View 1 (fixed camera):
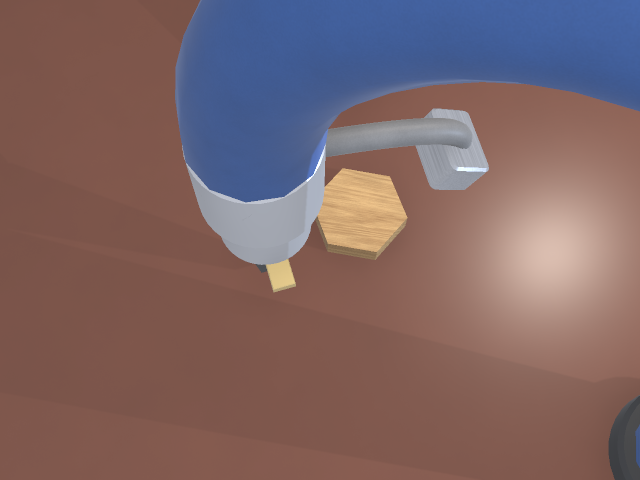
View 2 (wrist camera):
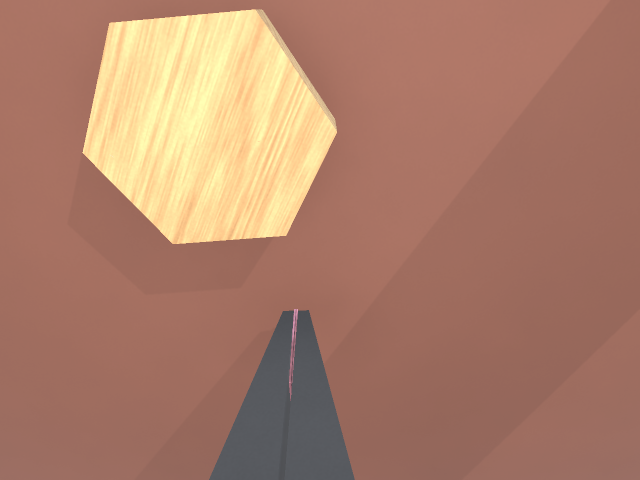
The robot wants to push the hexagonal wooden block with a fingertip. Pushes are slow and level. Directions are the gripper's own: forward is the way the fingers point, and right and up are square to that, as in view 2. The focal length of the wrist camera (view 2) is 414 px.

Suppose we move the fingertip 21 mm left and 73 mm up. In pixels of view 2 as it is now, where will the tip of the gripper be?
(208, 123)

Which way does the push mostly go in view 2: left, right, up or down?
up

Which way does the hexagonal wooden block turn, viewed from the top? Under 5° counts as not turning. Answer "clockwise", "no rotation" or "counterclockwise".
no rotation

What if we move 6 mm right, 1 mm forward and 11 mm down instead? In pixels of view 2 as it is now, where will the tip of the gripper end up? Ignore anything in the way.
(313, 347)

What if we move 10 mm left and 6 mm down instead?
(271, 339)

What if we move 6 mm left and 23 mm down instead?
(284, 371)
